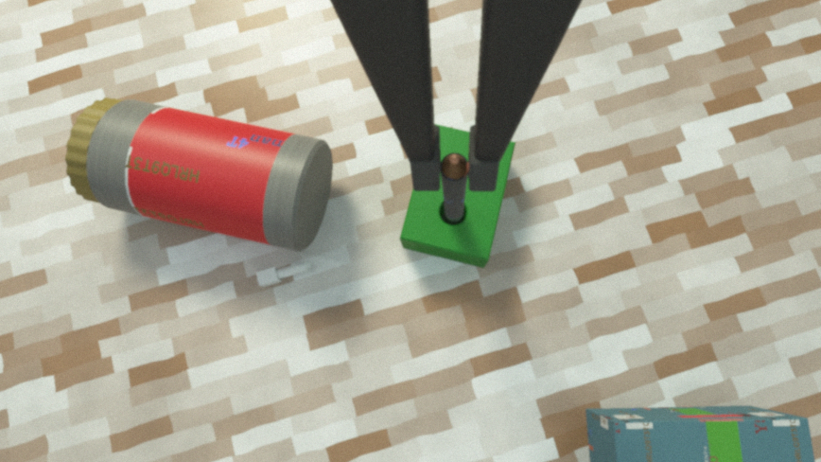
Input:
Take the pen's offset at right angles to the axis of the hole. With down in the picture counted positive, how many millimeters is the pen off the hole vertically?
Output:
1.1 mm
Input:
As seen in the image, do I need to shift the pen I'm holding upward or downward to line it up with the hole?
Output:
upward
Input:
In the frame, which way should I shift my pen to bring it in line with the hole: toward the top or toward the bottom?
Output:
top
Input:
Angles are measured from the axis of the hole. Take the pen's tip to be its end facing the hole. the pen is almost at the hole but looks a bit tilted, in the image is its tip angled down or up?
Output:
its tip is angled up.
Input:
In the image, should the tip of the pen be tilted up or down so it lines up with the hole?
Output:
down
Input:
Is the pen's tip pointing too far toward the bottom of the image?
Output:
No
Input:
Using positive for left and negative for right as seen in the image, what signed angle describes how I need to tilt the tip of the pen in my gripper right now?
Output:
2°
